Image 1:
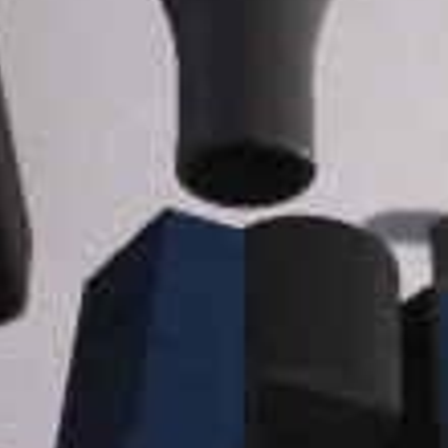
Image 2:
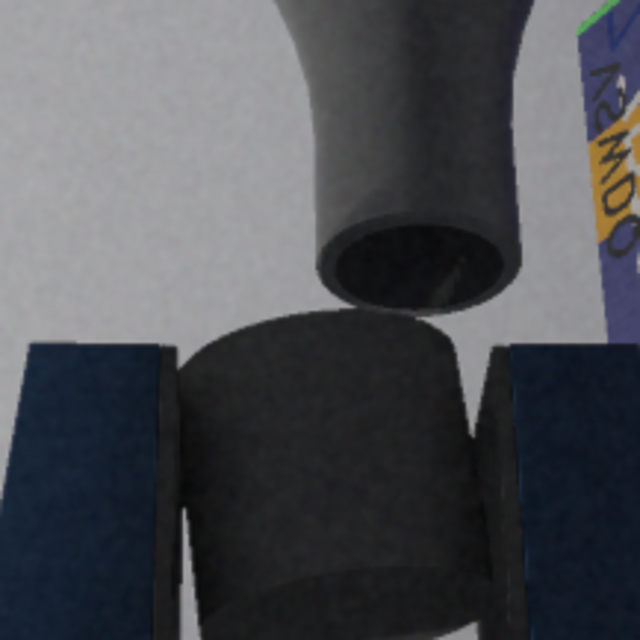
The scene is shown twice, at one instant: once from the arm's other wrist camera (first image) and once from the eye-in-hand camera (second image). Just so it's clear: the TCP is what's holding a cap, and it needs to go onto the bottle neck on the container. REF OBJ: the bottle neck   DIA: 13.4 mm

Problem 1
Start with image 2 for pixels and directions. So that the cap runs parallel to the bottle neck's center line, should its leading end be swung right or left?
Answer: right
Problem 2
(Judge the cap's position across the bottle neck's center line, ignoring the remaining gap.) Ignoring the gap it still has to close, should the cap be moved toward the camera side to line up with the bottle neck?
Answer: No
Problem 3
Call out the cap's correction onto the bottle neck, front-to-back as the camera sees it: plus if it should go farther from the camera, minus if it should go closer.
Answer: +1.3 mm
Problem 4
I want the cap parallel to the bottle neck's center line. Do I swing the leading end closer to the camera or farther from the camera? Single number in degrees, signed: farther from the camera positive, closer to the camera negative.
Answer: 5
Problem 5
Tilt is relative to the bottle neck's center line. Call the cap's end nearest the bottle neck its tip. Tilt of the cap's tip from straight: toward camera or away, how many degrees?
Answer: Toward, 5°
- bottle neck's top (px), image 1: (245,175)
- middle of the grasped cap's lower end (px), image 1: (304,270)
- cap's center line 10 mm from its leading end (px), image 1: (300,361)
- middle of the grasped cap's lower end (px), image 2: (313,369)
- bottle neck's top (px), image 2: (419,268)
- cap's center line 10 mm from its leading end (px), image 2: (335,519)
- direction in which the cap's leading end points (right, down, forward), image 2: [-0.12, -0.88, 0.45]
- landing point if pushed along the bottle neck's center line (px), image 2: (312,261)
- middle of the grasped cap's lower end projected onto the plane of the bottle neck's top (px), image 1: (303,198)
